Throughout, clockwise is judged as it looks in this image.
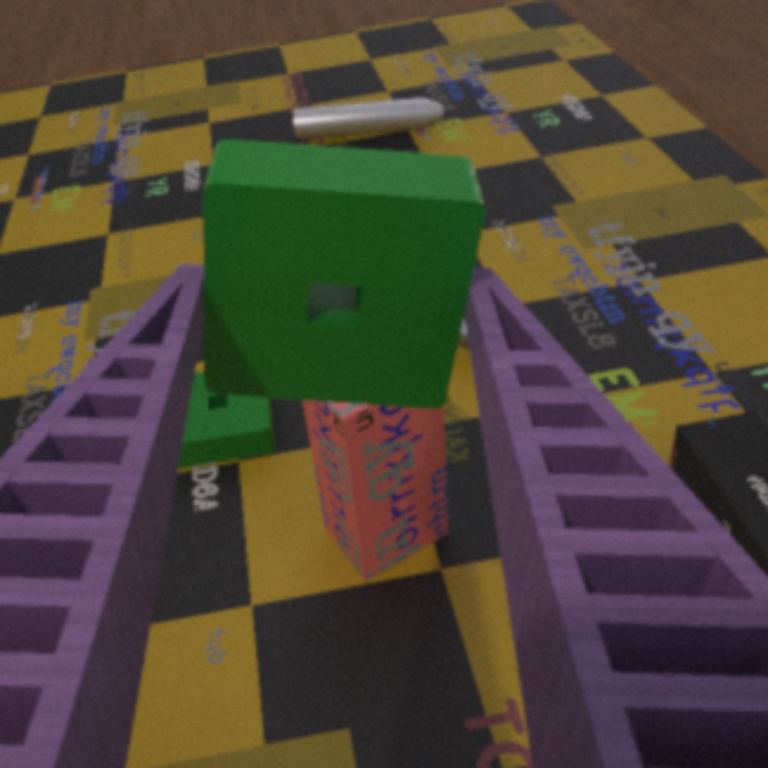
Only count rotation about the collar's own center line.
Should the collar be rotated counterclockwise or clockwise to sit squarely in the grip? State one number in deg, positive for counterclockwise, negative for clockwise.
+4
